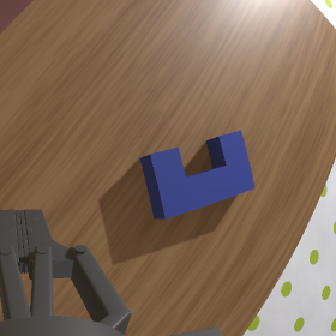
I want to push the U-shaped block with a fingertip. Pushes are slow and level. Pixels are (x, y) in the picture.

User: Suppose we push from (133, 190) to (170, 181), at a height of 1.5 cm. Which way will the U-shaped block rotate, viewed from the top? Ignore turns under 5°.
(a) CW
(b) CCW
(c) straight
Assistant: c
